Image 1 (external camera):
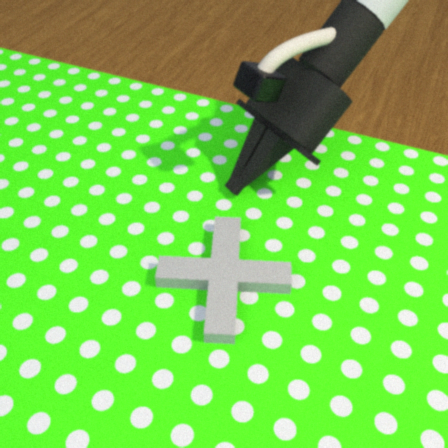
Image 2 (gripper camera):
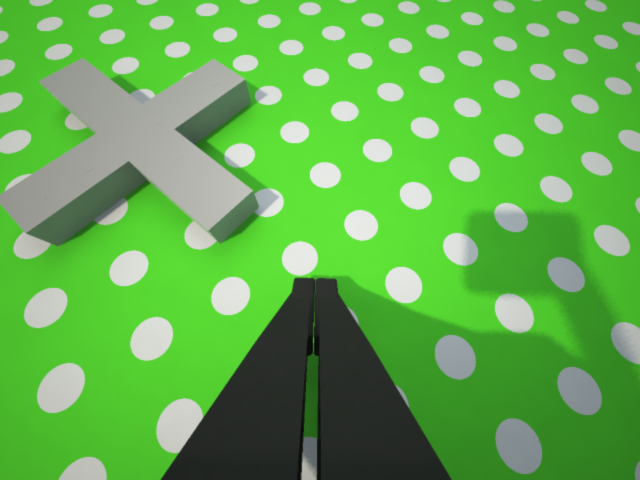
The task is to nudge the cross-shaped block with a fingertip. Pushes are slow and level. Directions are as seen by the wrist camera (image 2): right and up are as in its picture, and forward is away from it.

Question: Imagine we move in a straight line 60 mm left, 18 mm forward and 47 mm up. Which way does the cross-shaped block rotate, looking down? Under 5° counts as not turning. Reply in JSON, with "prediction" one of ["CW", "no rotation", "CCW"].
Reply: {"prediction": "no rotation"}

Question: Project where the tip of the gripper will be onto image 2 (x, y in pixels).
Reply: [183, 175]

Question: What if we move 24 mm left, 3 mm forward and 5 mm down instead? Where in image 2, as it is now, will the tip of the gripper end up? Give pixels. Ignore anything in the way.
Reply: [255, 296]
